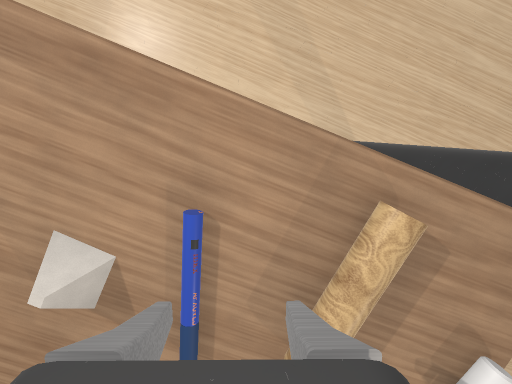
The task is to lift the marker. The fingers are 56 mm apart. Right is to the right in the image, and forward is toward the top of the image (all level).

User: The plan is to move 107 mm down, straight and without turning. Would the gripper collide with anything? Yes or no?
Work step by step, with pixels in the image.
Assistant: Path of the gripper's tip: (229, 311) to (239, 234)
Height above the table: 104 mm to -3 mm
After 89 mm, a finger hits the marker at (194, 236).
Answer: Yes

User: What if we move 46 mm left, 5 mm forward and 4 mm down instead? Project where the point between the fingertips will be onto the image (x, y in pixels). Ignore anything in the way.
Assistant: (138, 298)

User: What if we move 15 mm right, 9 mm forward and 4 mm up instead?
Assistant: (260, 300)
